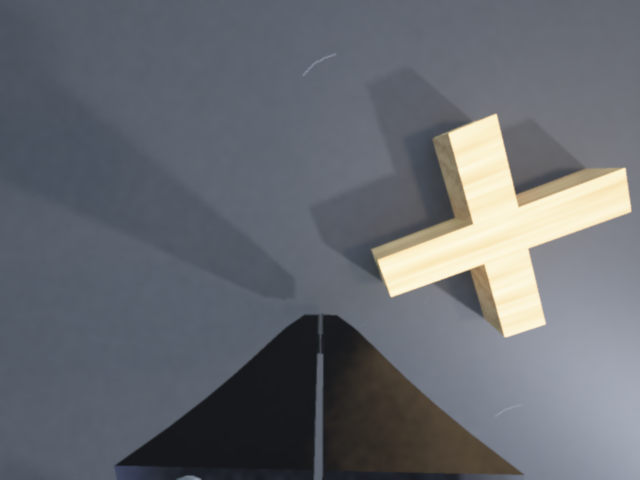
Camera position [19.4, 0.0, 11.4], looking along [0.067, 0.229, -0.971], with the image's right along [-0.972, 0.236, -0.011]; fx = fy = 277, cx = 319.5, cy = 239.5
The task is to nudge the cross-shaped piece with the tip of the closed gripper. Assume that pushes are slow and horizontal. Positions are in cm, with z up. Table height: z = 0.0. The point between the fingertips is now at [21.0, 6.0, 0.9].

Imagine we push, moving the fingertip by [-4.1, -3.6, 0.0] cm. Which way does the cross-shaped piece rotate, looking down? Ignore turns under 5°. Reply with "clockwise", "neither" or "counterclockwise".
clockwise
